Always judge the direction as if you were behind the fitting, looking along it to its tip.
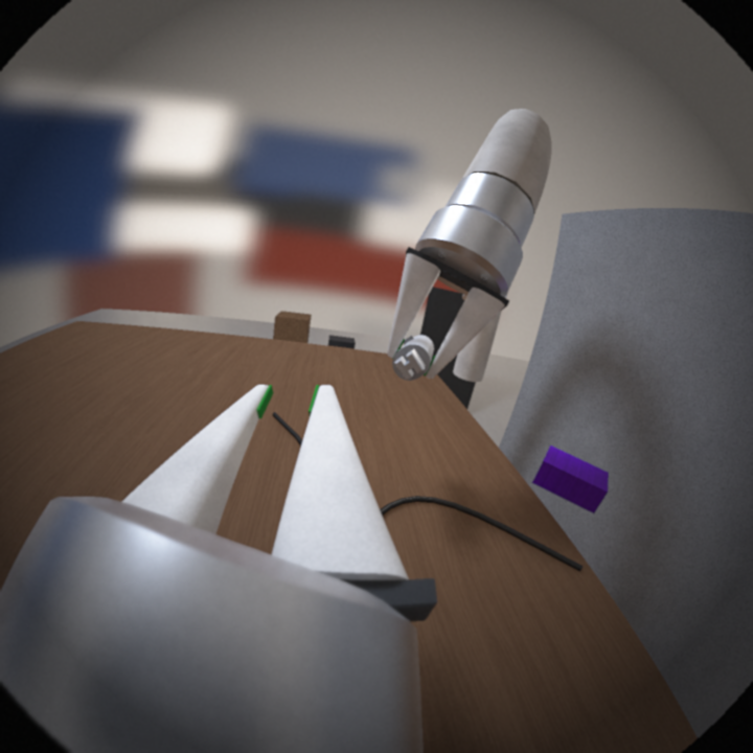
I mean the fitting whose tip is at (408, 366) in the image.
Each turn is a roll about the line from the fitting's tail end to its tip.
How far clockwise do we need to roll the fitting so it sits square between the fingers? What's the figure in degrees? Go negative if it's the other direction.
+28
